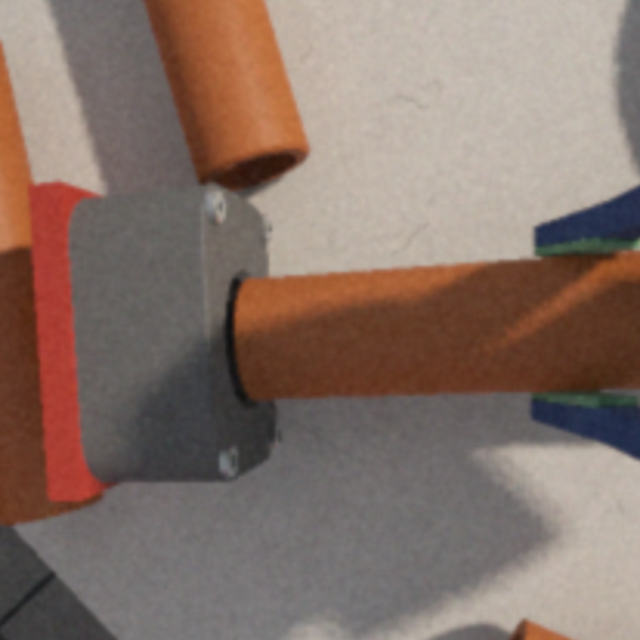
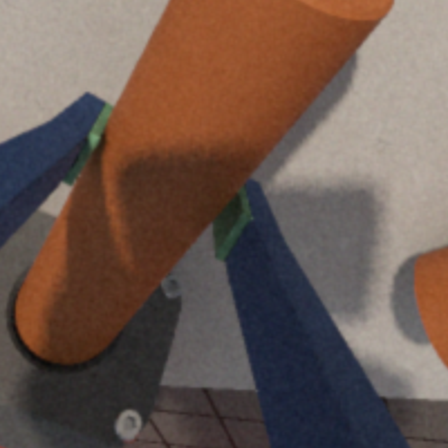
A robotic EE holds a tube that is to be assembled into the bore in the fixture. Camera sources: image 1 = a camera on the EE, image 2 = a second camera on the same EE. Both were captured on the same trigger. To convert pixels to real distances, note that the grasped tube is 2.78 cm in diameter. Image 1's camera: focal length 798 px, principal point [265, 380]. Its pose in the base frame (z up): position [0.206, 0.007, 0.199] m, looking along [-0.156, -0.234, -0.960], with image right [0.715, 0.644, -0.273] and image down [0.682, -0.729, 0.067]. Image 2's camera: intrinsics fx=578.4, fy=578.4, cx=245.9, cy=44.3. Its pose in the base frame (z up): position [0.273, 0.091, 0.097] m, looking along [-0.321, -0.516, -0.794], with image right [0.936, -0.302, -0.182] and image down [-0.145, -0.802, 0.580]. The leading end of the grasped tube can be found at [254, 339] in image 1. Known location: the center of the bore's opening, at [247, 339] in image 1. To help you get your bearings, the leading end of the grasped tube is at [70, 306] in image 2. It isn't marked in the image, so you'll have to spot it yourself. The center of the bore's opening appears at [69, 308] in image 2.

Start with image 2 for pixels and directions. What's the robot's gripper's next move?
It's lined up and straight, so guide it straight in.
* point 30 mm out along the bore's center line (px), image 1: [378, 333]
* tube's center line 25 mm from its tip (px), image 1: [362, 334]
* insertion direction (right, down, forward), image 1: [-0.96, 0.03, 0.28]
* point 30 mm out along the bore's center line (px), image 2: [103, 257]
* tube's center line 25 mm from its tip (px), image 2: [98, 265]
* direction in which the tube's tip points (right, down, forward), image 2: [-0.45, 0.67, 0.59]
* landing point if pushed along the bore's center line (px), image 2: [69, 309]
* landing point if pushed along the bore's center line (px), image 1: [246, 339]
